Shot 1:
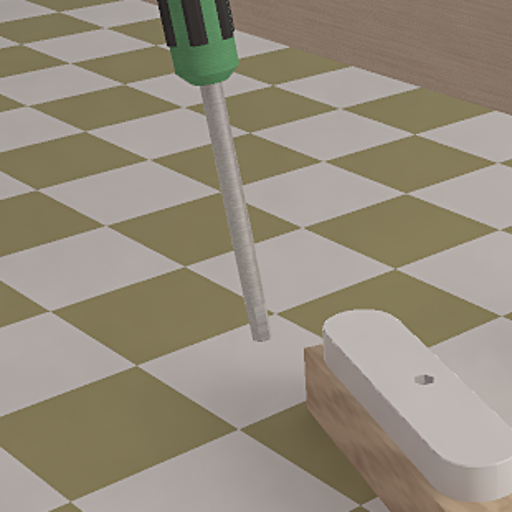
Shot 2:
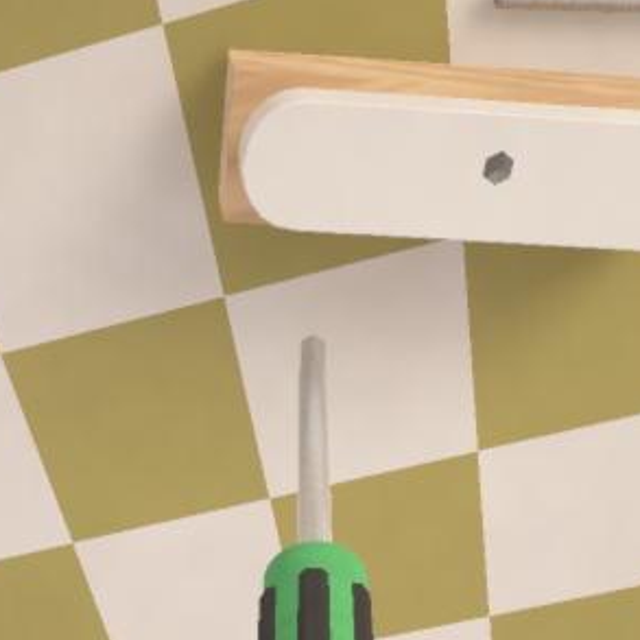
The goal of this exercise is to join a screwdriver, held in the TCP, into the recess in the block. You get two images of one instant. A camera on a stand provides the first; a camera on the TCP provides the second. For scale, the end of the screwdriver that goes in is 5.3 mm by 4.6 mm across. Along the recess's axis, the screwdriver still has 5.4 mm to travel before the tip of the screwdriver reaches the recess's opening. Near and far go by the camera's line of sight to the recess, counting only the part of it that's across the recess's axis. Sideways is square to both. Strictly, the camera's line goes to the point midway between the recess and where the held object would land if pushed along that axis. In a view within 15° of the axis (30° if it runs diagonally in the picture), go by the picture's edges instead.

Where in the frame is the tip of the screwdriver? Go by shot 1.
(262, 338)

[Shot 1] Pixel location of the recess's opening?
(423, 379)

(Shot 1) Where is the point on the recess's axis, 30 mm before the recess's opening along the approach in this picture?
(422, 271)

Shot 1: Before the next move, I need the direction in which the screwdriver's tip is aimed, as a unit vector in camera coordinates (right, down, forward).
[0.12, 0.89, 0.43]

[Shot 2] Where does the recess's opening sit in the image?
(498, 168)

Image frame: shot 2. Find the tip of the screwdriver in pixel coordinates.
(312, 346)

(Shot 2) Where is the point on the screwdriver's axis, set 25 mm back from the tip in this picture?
(313, 415)

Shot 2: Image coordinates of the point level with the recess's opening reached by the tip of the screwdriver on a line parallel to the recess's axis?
(309, 335)

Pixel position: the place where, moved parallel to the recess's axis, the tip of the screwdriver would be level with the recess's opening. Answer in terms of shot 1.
(264, 356)

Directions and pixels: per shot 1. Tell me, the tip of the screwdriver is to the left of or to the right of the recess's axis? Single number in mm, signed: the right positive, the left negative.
-40.9

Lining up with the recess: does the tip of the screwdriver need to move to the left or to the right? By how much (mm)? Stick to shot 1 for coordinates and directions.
40.9 mm right

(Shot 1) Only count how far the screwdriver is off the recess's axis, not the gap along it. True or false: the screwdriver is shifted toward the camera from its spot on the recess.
False

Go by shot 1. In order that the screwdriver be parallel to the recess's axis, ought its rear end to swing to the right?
Yes

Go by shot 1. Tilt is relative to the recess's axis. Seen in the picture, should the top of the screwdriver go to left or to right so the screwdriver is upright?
right

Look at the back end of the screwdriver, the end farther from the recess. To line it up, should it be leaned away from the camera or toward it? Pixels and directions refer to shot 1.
Toward it

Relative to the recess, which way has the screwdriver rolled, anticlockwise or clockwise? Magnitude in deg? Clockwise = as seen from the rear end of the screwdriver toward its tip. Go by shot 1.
3 degrees anticlockwise

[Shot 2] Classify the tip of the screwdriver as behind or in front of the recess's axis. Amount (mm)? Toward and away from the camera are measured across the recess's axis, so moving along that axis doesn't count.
8.2 mm behind

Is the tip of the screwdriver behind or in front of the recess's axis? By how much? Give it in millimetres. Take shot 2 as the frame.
8.2 mm behind
